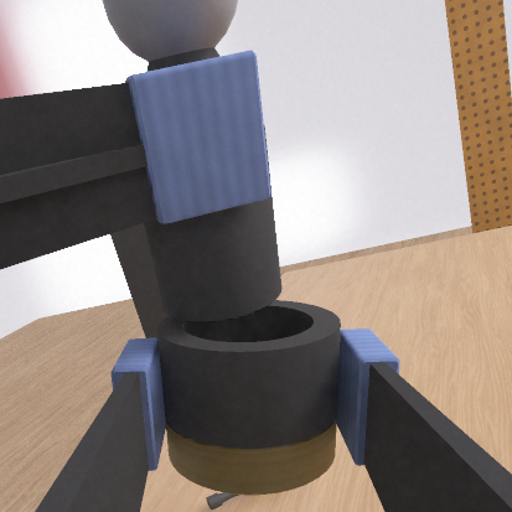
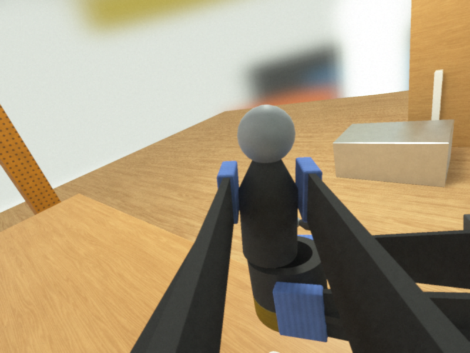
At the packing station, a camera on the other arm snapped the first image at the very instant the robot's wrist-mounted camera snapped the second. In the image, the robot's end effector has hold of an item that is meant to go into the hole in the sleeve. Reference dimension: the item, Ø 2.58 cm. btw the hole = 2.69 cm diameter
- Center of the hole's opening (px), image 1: (247, 321)
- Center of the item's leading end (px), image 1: (221, 298)
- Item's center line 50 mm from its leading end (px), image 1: (176, 25)
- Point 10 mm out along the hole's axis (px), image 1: (245, 273)
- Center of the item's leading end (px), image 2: (269, 250)
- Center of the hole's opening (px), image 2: (284, 252)
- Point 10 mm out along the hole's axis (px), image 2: (281, 233)
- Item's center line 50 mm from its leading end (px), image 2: (266, 148)
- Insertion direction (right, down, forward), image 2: [0.16, 0.97, 0.20]
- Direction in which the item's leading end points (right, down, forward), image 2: [0.07, 0.93, 0.35]
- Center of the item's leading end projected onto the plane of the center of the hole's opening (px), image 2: (270, 257)
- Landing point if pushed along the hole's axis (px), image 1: (222, 315)

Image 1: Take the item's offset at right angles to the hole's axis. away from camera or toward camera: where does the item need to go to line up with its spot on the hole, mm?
toward camera, 5.6 mm

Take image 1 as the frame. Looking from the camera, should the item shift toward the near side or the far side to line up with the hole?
Near side

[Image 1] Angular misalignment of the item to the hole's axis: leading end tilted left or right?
Right

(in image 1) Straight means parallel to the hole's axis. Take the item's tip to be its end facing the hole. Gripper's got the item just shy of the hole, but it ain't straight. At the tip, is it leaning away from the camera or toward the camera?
Away

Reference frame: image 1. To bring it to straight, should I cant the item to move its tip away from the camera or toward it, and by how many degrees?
Tip toward the camera, 7.6°

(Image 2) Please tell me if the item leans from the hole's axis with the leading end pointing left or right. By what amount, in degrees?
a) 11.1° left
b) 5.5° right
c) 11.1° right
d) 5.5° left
d

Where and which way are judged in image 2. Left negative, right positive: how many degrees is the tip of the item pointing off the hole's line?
-5.5°

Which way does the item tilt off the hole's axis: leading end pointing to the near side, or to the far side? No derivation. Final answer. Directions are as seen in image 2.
Far side
